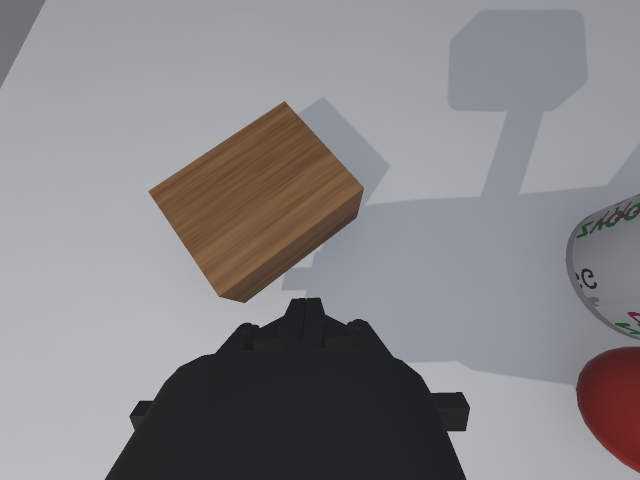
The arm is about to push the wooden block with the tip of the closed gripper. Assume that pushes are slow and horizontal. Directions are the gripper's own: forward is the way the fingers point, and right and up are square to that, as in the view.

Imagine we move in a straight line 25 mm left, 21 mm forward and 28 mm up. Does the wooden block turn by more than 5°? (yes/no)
yes

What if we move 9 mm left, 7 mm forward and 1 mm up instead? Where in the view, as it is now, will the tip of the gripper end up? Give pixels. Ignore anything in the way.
(287, 305)
